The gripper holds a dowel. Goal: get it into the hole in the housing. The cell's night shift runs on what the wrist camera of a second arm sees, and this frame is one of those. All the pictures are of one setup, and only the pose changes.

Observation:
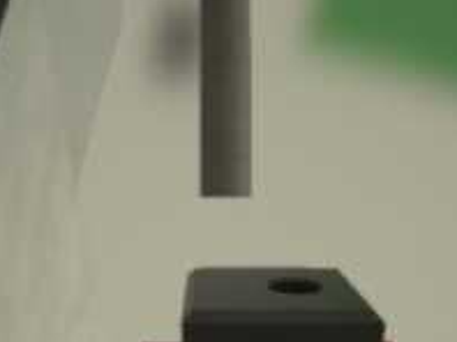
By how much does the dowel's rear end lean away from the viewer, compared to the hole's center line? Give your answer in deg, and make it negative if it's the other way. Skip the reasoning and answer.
7
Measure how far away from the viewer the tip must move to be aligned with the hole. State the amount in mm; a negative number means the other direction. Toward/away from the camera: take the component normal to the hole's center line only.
-6.1
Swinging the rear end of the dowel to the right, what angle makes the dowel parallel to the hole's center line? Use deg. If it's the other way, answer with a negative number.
0

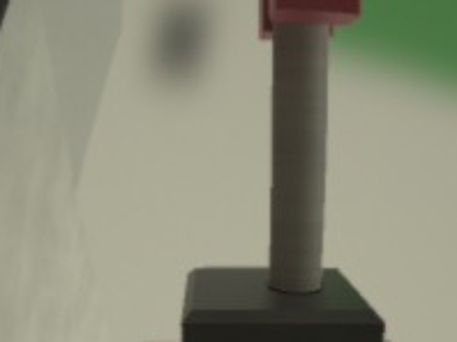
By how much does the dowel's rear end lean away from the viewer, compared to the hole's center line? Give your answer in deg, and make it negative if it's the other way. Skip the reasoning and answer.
0
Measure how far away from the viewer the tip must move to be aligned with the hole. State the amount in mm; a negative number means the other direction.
0.0
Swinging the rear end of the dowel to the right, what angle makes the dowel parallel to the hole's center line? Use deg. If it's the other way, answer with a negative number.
0

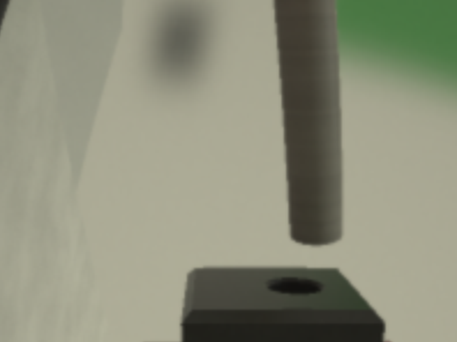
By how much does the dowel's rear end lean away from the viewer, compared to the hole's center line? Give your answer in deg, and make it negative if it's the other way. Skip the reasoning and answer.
-14
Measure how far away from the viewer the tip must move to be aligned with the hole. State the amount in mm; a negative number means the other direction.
-0.8
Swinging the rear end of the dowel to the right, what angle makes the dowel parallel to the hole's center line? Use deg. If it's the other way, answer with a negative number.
4

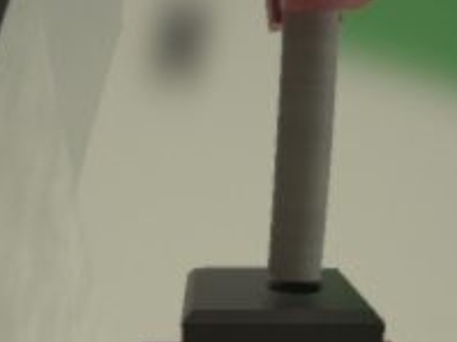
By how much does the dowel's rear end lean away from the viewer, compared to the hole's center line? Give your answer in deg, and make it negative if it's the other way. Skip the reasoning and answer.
2
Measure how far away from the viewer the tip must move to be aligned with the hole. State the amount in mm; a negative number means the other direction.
1.8
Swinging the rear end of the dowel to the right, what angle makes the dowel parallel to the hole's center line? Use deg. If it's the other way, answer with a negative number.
-3

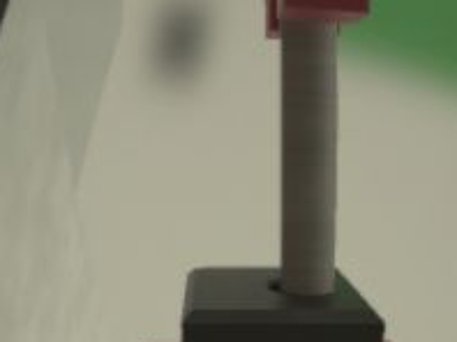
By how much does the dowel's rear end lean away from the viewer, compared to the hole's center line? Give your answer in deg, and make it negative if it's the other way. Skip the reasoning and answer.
2
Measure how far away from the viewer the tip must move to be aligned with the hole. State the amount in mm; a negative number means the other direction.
2.6
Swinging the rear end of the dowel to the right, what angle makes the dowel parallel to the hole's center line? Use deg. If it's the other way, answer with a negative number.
1

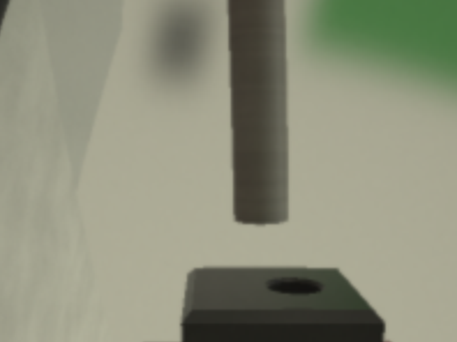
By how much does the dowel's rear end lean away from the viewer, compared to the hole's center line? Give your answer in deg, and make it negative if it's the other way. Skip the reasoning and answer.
-2
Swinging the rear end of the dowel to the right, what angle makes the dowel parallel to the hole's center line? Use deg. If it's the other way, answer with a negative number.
1

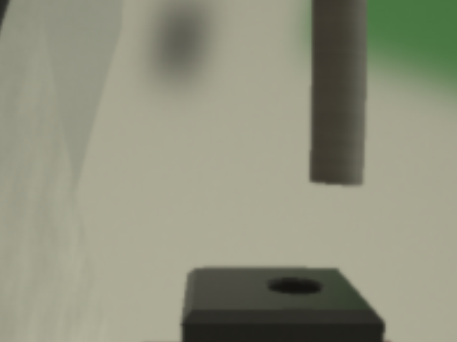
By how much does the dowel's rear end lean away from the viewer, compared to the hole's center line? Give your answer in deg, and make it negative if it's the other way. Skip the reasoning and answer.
0
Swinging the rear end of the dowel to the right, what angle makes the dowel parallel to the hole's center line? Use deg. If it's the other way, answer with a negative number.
0

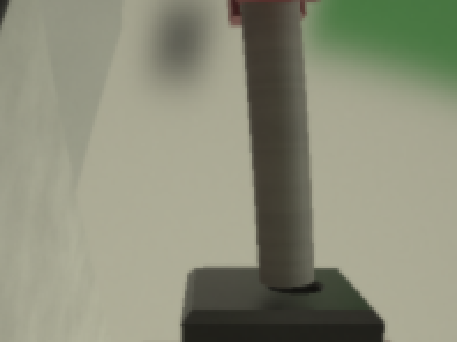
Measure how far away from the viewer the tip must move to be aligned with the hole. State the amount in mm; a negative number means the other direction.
5.2
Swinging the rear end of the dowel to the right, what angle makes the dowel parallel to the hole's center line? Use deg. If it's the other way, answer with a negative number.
4
